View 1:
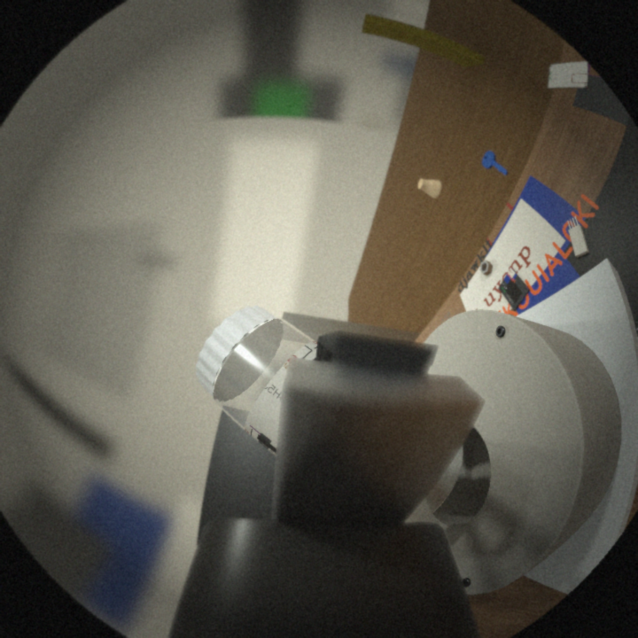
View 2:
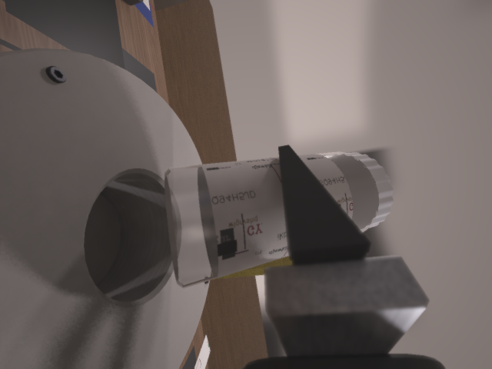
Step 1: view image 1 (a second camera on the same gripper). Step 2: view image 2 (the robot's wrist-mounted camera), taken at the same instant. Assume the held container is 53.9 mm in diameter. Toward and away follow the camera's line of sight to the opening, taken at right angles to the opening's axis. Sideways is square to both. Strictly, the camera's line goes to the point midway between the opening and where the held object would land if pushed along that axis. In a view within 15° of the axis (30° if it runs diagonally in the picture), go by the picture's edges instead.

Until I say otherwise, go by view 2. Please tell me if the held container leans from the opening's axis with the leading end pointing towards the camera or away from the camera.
Towards
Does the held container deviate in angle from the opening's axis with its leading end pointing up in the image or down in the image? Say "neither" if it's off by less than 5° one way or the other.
neither
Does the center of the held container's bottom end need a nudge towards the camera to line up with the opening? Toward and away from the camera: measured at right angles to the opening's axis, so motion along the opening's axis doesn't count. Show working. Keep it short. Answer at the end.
View 2: leading end at (171, 225), opening at (148, 230)
View 1: leading end at (425, 479), opening at (448, 474)
Let g be the gap along the axis, d the offset away from view 2's camera, and s the offset downward in view 2
s ≈ -0.9 mm
In view 2 it looks 9.8 mm out along the axis: 0.79 g + 0.61 d = 9.8
In view 1 it looks 1.1 mm across the axis (down is positive): -0.98 d + 0.2 s = 1.1
Solving: g = 13.4 mm, d = -1.3 mm
=> No
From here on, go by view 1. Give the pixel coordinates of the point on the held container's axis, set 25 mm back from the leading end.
(385, 457)
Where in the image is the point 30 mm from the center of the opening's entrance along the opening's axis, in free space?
(395, 480)
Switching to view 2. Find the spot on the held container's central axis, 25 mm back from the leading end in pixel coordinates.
(224, 215)
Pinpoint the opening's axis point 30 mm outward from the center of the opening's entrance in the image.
(206, 222)
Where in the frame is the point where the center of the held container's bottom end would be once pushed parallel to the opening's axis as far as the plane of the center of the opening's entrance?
(146, 228)
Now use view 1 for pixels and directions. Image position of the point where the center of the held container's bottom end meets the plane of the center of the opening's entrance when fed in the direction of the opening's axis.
(446, 476)
